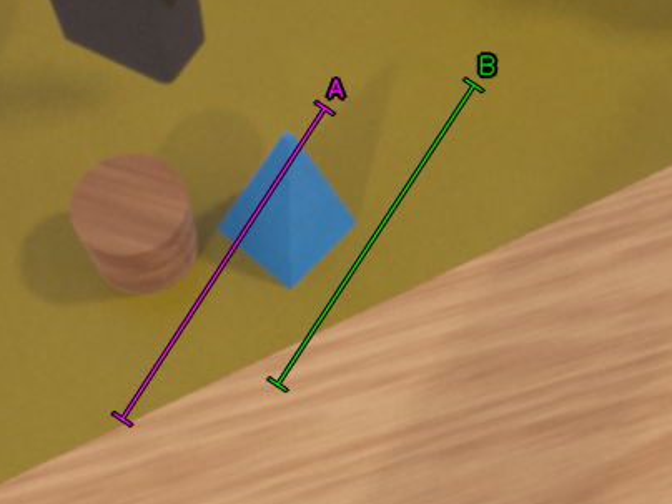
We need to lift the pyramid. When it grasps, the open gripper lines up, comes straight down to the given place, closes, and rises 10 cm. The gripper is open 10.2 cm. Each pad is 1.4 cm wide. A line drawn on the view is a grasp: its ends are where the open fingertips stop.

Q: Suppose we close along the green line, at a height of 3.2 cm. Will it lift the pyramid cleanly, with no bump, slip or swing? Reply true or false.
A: false
